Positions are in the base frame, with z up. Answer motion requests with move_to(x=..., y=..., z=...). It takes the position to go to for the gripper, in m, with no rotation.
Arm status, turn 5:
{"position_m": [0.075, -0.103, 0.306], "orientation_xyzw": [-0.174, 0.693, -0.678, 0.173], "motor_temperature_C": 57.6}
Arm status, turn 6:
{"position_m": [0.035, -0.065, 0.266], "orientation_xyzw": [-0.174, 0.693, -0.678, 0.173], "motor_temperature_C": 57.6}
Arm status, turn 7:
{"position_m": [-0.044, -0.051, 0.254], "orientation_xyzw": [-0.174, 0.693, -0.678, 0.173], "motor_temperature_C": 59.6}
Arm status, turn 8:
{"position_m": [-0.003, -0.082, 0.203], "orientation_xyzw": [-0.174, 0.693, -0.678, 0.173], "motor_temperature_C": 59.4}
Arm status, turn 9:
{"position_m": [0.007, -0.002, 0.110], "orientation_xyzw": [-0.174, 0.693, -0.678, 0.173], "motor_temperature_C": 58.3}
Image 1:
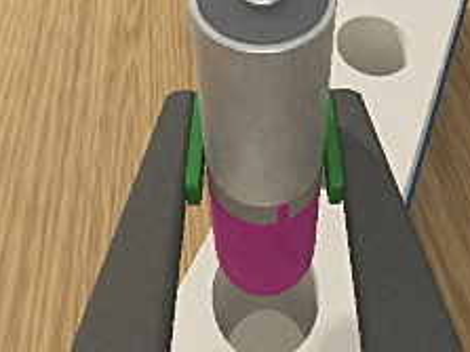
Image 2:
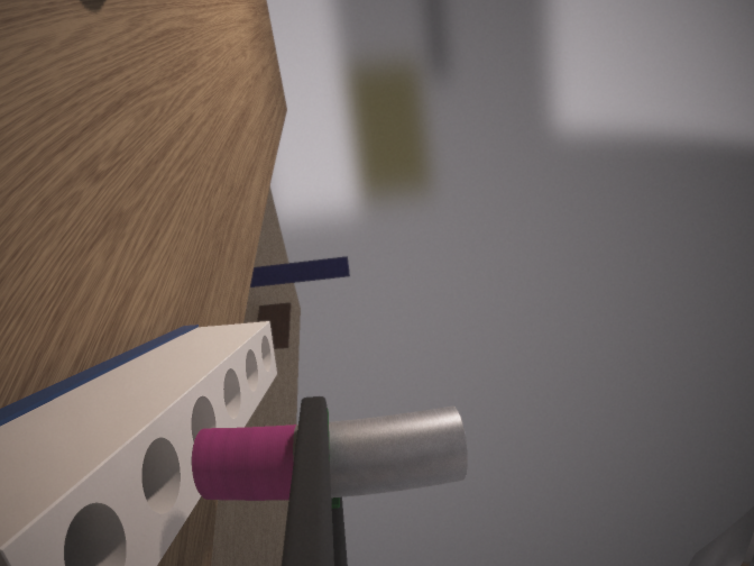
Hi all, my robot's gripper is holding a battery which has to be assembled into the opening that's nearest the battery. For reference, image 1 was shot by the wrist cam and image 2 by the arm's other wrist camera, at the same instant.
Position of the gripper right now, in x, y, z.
[0.007, -0.002, 0.110]
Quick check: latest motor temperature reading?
58.3 C
